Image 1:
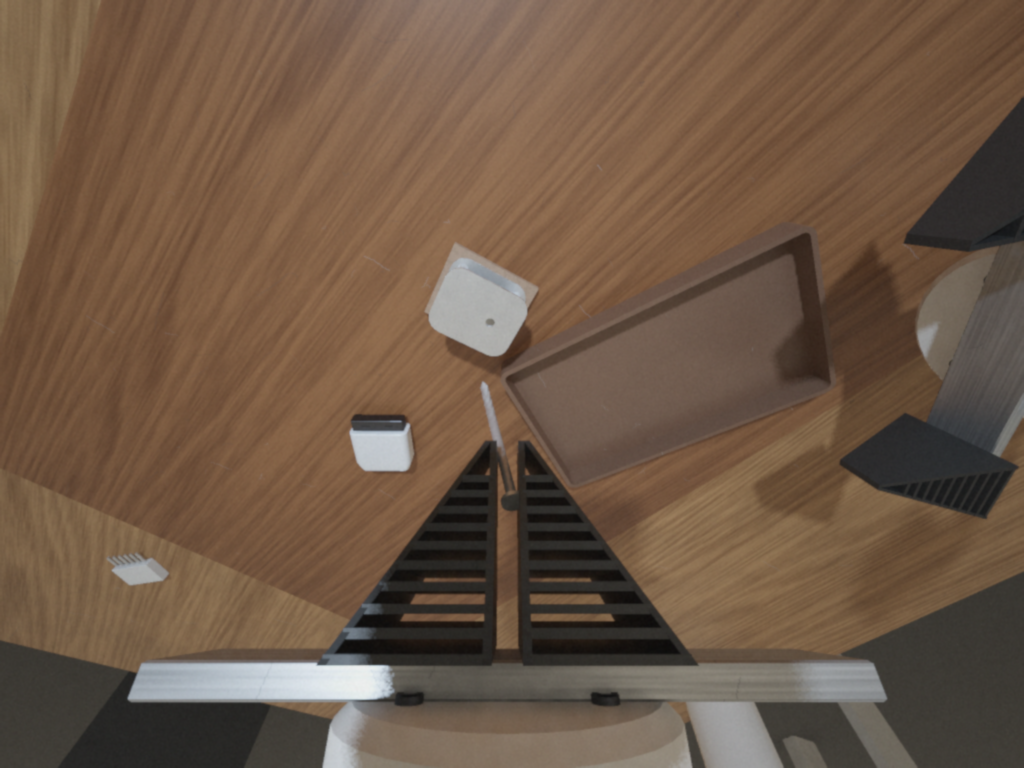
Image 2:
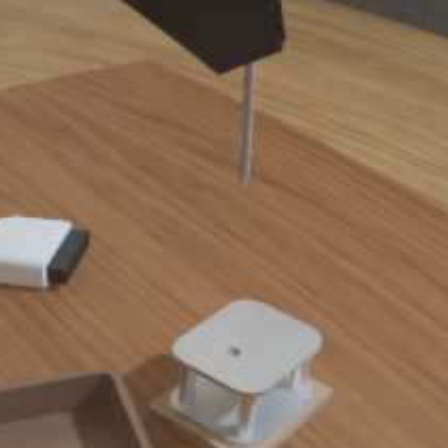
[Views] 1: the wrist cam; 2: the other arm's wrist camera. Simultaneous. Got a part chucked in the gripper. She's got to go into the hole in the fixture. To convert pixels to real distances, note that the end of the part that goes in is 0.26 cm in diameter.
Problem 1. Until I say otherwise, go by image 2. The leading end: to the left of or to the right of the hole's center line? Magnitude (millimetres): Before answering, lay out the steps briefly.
Leading end at (242, 188), hole at (233, 351)
Gap along the axis ≈ 51.3 mm
Pushed straight in, it lands at (226, 349)
Its miss has a component of 7.0 px left
Scale that way ≈ 3.5 px/mm
Offset = 7.0 / 3.5 = 2.0 mm
Answer: 2.0 mm left
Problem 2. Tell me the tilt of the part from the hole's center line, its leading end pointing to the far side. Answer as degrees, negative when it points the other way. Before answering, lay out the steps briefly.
Leading end at (242, 188)
30 mm back along its center line: (248, 84)
If it were straight, that would be at (252, 76)
The difference has a component of 7.0 px to the near side
At about 1.29 px/mm, that's 7.0 / 1.29 = 5.4 mm
Its rear end leans asin(5.4 / 30) = 10° that way, so its leading end points to the far side
Answer: 10
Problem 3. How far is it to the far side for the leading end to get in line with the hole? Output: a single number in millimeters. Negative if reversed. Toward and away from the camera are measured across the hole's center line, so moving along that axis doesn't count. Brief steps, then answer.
Image 2: leading end at (242, 188), hole at (233, 351)
Image 1: leading end at (482, 382), hole at (490, 322)
Let g be the gap along the axis, d the offset away from image 2's camera, and s the offset to the right in image 2
s ≈ -2.0 mm
In image 2 it looks 41.5 mm out along the axis: 0.8 g + 0.6 d = 41.5
In image 1 it looks -0.3 mm across the axis (right is positive): -0.98 d - 0.2 s = -0.3
Solving: g = 51.3 mm, d = 0.7 mm
Answer: -0.7
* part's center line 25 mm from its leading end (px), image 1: (493, 424)
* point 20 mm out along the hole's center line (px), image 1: (488, 340)
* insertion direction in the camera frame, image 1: [0.00, -0.51, 0.86]
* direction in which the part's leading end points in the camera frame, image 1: [-0.18, -0.50, 0.84]
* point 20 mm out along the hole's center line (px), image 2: (240, 293)
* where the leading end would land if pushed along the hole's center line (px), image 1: (489, 326)
